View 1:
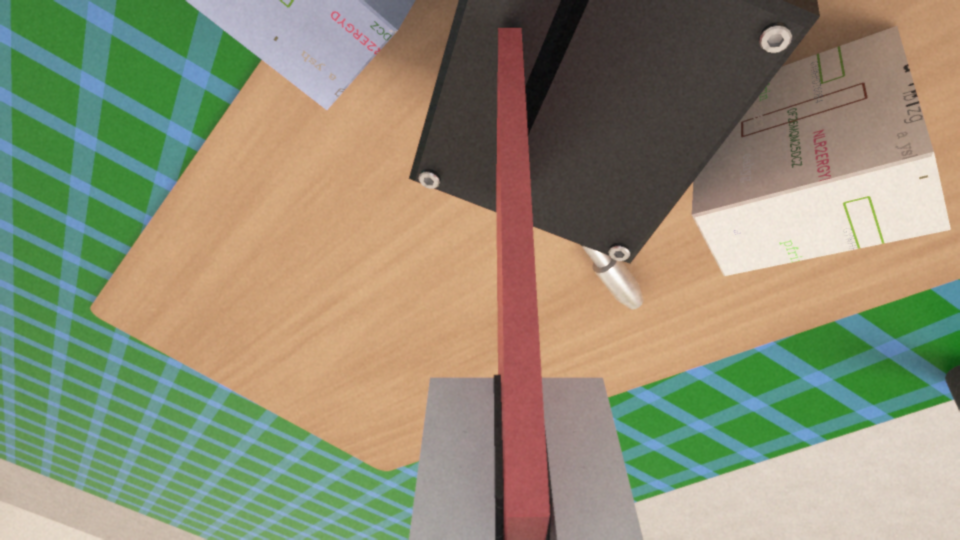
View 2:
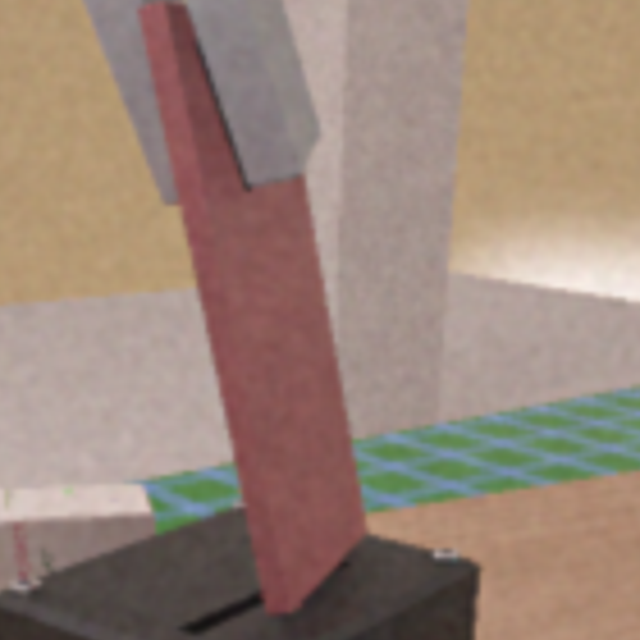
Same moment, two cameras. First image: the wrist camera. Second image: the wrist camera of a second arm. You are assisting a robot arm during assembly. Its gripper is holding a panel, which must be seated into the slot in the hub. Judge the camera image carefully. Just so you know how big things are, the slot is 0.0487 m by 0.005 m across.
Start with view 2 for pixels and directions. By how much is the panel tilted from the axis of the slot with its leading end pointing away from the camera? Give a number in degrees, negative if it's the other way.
-4

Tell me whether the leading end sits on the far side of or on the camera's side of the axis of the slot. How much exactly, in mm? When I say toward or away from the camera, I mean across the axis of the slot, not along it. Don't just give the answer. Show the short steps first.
View 2: leading end at x=321, y=570, slot at x=269, y=593
View 1: leading end at x=507, y=126, slot at x=540, y=80
Let g be the gap along the axis, d the offset away from view 2's camera, and s the offset to the right in view 2
s ≈ 10.1 mm
In view 2 it looks 4.9 mm out along the axis: 0.93 g + 0.36 d - 0.01 s = 4.9
In view 1 it looks -4.0 mm across the axis (right is positive): 0.51 d - 0.86 s = -4.0
Solving: g = 1.8 mm, d = 9.2 mm
So: 9.2 mm to the far side

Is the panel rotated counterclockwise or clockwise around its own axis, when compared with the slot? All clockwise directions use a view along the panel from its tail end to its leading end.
Counterclockwise
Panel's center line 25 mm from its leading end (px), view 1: x=509, y=202
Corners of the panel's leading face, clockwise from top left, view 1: x=498, y=27, x=521, y=27, x=514, y=204, x=496, y=204
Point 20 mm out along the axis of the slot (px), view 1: x=522, y=138
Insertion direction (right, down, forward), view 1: [0.22, -0.75, 0.62]
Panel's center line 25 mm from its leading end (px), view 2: x=297, y=445
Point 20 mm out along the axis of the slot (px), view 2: x=270, y=492
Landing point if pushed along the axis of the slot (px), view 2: x=321, y=578
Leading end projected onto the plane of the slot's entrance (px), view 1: x=508, y=121

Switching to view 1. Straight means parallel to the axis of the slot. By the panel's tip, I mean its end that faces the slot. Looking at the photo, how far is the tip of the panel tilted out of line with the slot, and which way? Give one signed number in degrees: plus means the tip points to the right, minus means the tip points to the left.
-12°

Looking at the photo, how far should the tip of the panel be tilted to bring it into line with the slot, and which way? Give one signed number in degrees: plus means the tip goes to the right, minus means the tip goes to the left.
12°

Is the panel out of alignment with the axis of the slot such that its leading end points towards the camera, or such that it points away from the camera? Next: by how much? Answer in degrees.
3° away

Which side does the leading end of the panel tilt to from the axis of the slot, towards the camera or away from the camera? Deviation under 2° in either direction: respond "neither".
Away
